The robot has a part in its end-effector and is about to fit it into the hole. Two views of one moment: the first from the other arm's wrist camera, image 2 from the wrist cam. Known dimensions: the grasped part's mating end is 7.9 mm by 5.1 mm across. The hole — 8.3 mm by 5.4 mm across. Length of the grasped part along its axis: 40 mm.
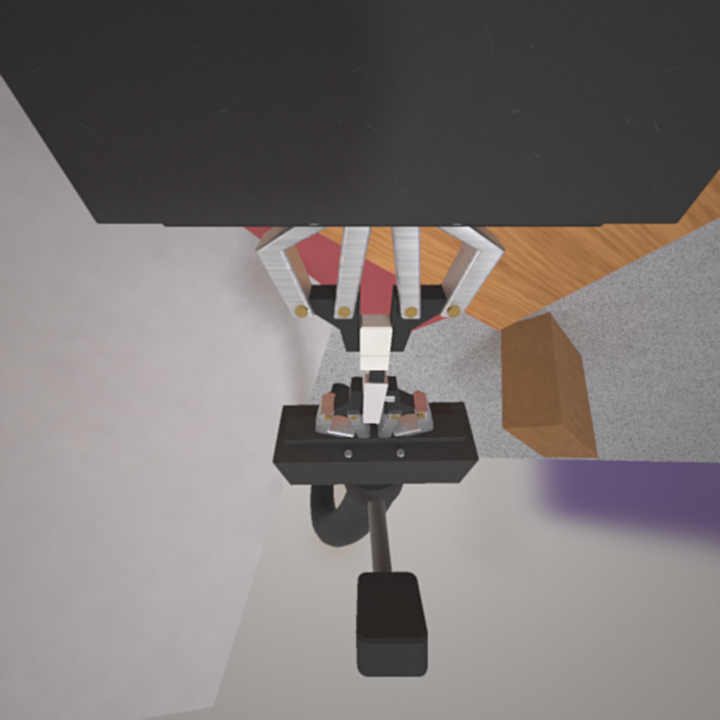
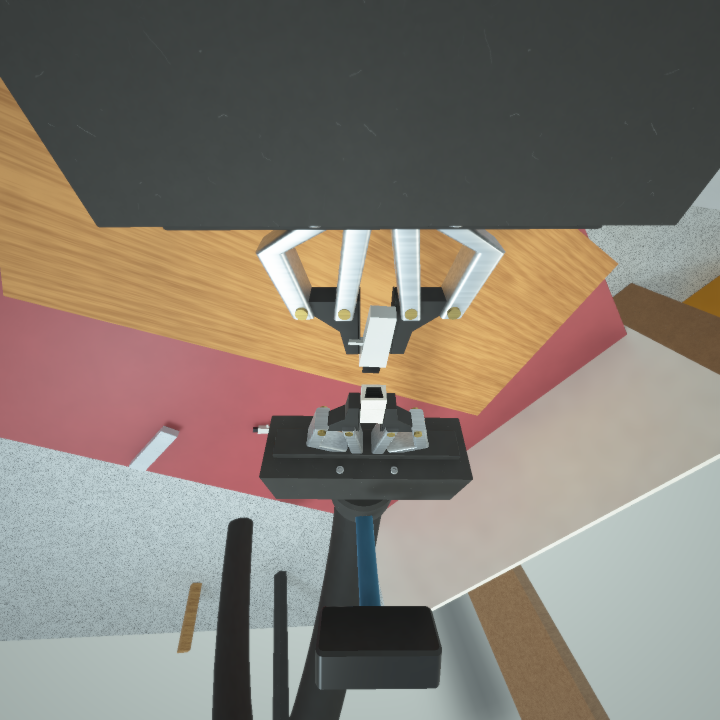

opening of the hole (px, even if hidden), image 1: [373, 362]
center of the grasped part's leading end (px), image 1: [377, 367]
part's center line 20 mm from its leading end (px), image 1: [373, 395]
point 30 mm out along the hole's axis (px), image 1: [371, 401]
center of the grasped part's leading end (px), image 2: [370, 368]
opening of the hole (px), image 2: [373, 392]
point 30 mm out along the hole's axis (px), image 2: [379, 351]
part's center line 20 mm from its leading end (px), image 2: [375, 343]
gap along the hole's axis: 10.6 mm
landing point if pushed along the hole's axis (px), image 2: [368, 381]
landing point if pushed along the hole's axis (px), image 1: [378, 352]
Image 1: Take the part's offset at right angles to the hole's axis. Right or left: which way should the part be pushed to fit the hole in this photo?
It should be pushed to the left.
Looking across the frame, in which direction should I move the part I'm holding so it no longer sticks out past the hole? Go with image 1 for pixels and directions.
To the left.
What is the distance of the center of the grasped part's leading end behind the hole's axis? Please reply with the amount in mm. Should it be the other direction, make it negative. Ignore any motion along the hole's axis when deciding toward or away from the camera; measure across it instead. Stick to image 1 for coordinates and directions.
6.4
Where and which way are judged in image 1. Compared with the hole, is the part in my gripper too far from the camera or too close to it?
It's too far from the camera.
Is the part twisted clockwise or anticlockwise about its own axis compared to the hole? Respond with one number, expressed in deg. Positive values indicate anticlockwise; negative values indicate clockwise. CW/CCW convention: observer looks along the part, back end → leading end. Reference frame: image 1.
0
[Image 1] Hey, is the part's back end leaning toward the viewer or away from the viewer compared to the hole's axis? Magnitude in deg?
toward, 8 degrees
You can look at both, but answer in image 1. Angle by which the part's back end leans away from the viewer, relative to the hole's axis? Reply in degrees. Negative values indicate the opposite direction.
-8
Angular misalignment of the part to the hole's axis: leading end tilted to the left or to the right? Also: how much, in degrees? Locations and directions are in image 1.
right, 2 degrees
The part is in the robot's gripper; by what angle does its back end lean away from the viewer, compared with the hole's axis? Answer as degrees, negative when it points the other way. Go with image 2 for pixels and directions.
-7
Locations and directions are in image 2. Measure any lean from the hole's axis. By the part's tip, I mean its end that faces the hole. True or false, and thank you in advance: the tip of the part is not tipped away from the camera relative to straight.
False
